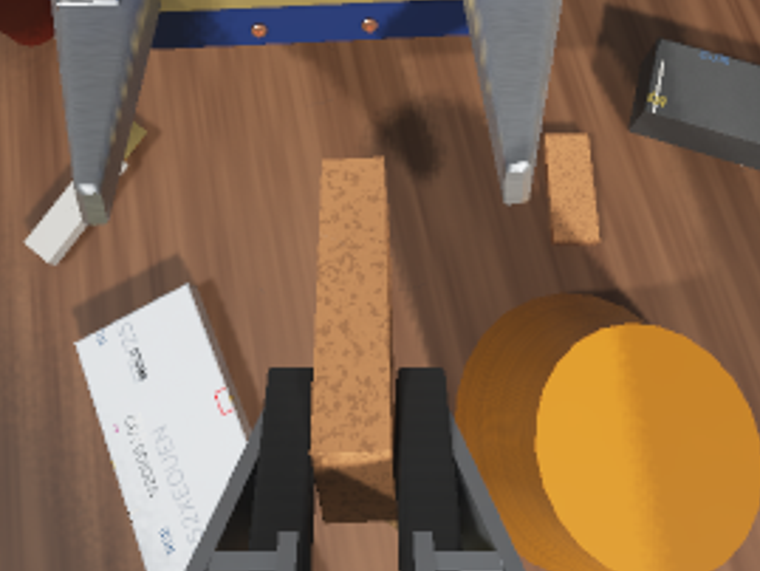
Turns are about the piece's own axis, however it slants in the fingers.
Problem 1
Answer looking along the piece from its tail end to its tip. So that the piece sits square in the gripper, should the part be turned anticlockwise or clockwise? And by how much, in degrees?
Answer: Clockwise, 4.1°
